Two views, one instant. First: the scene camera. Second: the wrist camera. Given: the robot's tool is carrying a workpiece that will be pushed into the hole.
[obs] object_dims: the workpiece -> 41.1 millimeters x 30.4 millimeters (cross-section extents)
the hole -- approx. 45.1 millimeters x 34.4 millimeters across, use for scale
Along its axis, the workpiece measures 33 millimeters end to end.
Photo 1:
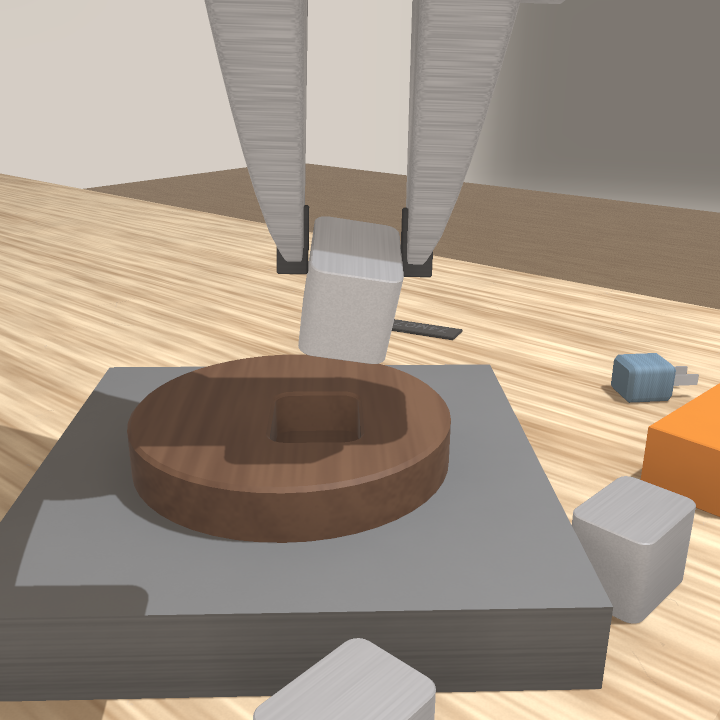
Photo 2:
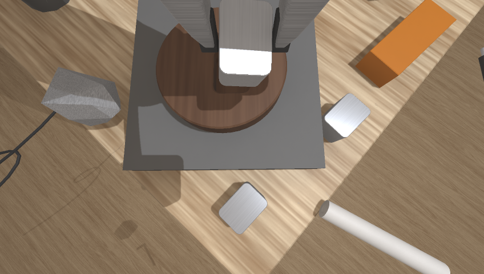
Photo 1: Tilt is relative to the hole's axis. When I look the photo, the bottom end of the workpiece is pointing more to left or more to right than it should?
left

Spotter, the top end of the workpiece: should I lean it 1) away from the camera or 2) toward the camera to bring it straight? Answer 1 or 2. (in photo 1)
1

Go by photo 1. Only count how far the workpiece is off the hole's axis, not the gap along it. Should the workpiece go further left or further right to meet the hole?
left

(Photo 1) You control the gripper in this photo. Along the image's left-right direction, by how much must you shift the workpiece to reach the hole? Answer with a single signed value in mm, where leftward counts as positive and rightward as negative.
+10.3 mm

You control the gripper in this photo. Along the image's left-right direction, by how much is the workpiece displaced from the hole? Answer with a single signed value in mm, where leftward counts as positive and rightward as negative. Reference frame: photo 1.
-10.3 mm

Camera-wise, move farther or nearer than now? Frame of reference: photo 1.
Farther

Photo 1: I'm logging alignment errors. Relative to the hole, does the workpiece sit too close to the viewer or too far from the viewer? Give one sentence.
It sits too close to the viewer.

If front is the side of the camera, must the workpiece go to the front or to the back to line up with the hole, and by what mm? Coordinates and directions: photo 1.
To the back, 14.6 mm.
